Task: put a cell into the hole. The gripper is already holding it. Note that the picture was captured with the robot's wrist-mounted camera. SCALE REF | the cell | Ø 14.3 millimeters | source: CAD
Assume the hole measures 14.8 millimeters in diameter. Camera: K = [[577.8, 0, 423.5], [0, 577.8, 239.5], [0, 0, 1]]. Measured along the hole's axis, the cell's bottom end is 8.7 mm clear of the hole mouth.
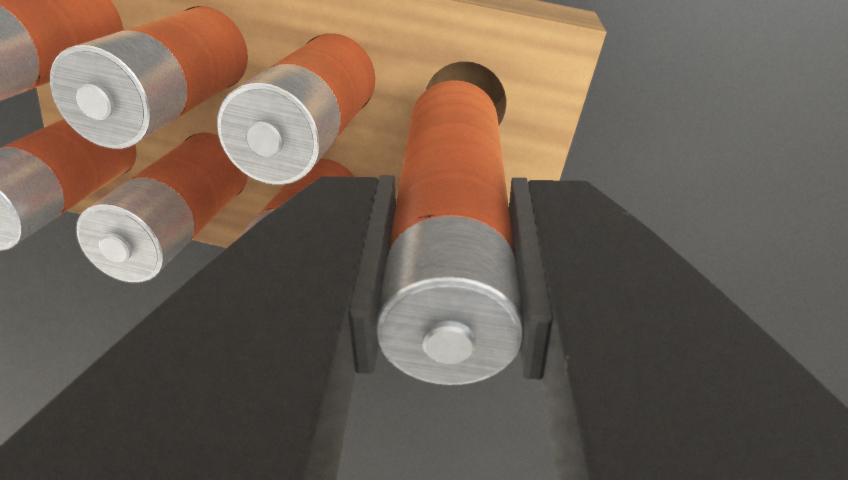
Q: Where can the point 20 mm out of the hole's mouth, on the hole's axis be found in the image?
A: (451, 143)
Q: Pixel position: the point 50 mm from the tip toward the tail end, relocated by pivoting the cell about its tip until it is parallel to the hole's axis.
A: (392, 297)
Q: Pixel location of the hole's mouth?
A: (464, 103)
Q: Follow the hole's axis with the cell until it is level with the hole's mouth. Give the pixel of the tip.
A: (459, 105)
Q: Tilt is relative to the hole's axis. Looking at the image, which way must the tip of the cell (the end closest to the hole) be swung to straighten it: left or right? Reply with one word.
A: right
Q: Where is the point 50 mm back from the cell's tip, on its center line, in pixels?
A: (449, 338)
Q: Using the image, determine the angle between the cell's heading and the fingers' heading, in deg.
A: 0 degrees
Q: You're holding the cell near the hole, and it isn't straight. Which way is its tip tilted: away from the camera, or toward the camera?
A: toward
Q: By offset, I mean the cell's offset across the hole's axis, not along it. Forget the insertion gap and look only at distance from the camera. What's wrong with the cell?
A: Too far from the camera.
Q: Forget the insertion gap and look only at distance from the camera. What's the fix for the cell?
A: Move it toward the camera.
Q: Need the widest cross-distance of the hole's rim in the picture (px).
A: 83 px
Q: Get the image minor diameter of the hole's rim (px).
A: 81 px
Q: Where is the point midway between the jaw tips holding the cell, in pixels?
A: (452, 203)
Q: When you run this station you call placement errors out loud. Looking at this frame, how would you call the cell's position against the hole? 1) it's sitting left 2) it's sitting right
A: 1
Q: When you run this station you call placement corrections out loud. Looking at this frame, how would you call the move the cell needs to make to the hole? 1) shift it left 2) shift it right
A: 2
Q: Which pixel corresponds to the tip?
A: (454, 121)
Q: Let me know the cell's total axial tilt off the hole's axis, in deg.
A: 8 degrees
